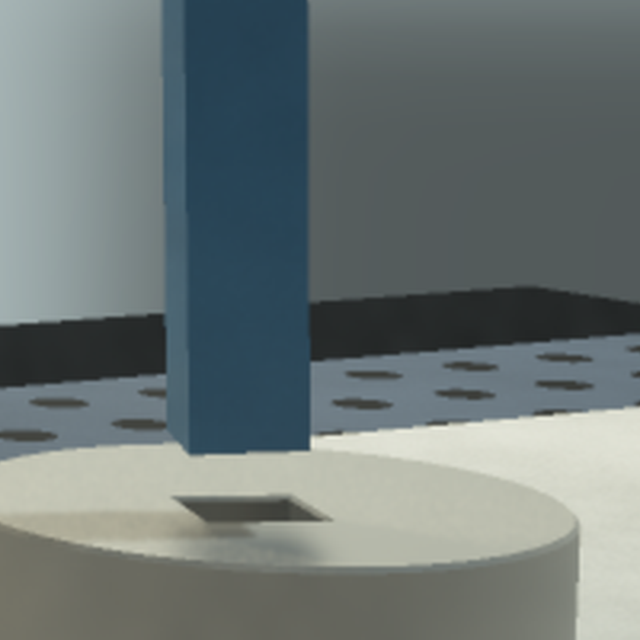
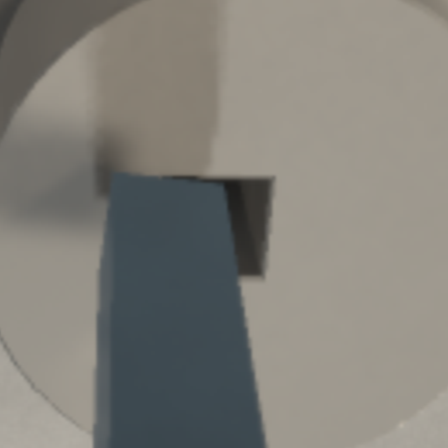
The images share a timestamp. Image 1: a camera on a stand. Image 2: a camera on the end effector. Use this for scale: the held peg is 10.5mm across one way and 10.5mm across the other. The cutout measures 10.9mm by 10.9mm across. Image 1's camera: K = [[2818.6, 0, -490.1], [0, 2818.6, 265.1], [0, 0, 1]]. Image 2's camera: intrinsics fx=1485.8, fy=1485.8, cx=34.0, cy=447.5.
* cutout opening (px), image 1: (251, 508)
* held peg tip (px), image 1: (236, 440)
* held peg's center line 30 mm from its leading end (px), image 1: (234, 106)
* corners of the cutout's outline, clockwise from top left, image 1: (175, 497), (289, 495), (330, 520), (210, 522)
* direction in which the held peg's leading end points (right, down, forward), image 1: [0.05, 0.99, 0.15]
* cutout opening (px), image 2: (212, 228)
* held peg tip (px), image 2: (159, 229)
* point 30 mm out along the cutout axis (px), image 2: (240, 383)
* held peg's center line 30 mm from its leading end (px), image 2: (168, 378)
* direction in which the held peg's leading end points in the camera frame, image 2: [0.05, -0.51, 0.86]
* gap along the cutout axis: 7 mm
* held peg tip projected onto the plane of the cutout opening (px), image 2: (156, 196)
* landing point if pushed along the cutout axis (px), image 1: (234, 522)
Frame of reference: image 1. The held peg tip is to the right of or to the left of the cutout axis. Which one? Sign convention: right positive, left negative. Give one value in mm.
-1
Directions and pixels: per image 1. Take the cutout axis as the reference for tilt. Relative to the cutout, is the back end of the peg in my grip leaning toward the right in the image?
No
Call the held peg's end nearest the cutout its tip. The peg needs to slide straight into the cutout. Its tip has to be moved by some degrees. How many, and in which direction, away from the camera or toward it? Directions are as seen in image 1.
2 degrees, toward the camera.
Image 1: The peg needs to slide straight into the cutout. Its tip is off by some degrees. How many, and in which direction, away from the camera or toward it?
2 degrees, away from the camera.
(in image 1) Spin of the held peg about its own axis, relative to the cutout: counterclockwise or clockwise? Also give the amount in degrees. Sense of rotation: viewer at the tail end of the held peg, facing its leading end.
clockwise, 6°
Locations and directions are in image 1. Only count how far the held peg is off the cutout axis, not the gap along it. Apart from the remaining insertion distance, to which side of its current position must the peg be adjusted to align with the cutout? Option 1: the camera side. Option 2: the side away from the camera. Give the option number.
2
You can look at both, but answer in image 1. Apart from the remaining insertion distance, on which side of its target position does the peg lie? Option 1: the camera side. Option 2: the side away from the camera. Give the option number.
1
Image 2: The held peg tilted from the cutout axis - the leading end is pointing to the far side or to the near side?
far side
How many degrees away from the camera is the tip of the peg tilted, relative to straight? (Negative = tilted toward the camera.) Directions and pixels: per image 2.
3°
